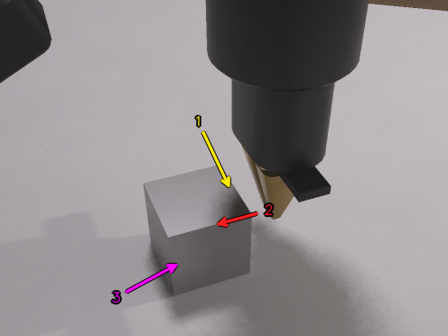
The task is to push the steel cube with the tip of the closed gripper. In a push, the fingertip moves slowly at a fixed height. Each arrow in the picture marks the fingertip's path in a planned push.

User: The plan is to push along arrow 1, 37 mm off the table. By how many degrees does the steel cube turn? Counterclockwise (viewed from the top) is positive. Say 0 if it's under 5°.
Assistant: -22
